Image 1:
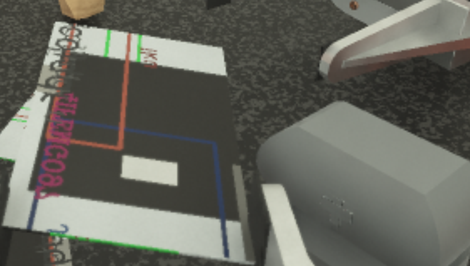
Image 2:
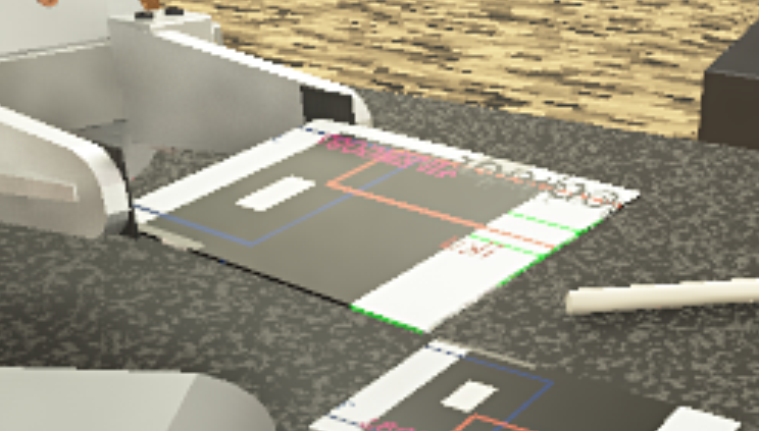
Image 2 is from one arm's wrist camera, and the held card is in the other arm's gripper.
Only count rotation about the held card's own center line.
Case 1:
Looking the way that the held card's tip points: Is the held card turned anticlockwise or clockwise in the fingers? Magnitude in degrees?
clockwise, 9 deg
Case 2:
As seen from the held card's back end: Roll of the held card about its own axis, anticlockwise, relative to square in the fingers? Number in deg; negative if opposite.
-9
